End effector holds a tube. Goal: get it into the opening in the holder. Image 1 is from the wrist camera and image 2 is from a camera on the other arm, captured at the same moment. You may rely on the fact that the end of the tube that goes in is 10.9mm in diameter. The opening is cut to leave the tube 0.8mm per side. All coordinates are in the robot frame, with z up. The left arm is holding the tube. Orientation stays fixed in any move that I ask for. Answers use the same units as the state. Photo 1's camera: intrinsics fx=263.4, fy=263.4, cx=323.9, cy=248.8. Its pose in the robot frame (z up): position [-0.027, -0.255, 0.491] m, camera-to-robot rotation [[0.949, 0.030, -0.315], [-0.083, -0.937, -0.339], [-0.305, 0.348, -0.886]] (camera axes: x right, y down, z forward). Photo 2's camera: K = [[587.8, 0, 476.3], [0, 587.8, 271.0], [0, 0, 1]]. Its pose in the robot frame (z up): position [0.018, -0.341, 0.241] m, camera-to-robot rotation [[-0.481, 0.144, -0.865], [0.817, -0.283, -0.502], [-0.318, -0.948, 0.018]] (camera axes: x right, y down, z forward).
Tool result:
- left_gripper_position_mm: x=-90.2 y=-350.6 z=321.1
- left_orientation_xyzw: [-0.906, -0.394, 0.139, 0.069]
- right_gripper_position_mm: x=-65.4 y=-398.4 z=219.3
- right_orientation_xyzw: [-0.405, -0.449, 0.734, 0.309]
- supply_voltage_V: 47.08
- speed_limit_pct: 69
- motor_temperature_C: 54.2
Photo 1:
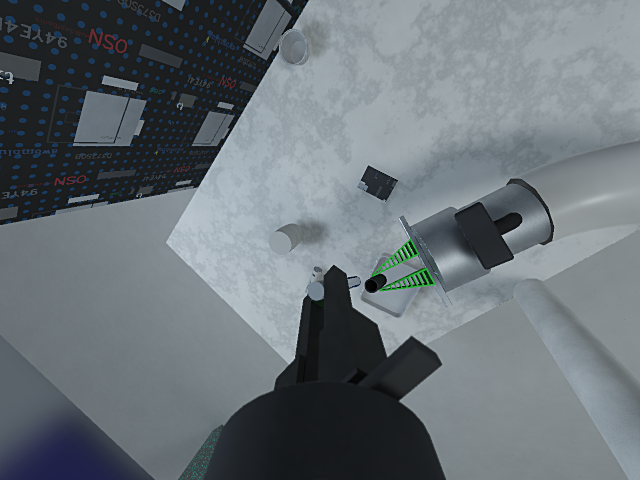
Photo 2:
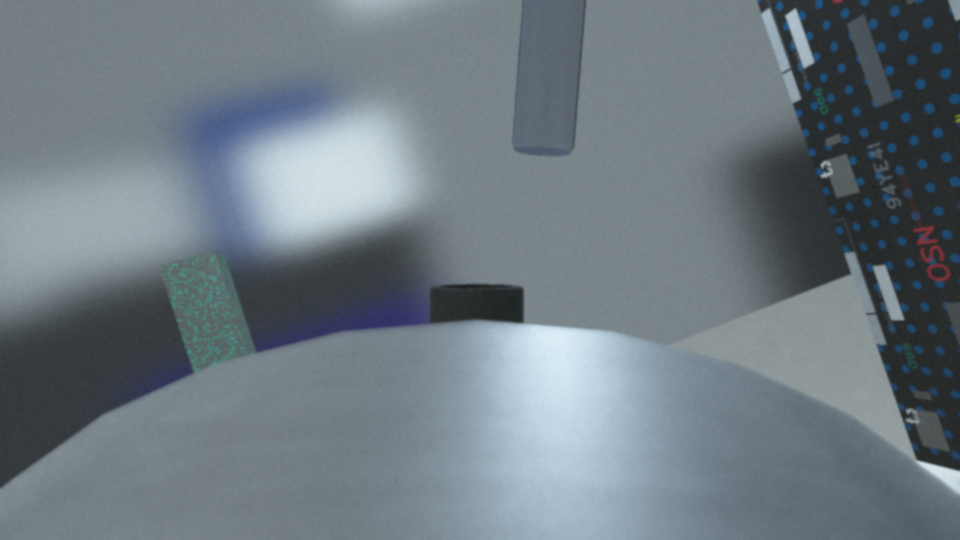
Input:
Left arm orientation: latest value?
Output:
[-0.906, -0.394, 0.139, 0.069]

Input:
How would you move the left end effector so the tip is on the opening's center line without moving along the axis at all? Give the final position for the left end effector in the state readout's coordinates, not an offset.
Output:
x=-80.5 y=-357.6 z=324.5

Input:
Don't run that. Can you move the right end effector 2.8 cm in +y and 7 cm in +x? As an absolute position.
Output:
x=4.6 y=-370.4 z=219.3
